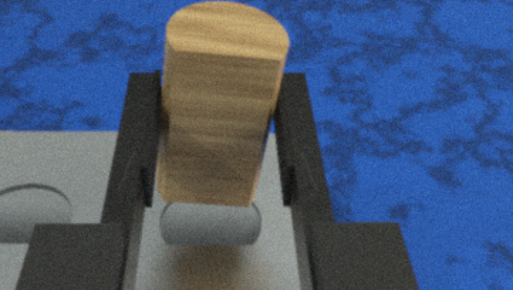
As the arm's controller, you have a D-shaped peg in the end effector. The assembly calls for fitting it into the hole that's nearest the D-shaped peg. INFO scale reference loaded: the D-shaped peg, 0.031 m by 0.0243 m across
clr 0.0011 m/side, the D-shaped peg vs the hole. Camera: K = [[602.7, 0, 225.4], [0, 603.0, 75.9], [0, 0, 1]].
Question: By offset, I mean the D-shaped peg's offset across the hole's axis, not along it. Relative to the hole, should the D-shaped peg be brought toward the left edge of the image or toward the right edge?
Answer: It should be brought toward the right edge.
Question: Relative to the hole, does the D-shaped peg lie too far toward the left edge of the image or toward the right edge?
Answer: It lies too far toward the left edge.
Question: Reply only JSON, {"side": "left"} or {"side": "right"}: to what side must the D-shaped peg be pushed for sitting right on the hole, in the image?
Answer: {"side": "right"}
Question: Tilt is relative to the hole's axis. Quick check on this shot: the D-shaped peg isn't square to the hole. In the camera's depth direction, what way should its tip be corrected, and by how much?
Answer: Toward the camera, 4°
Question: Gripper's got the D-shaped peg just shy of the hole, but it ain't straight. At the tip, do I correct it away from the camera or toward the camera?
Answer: Toward
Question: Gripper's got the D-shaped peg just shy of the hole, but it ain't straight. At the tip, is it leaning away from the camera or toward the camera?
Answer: Away
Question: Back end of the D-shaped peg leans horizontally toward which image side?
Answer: Right
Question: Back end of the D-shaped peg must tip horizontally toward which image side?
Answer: Left
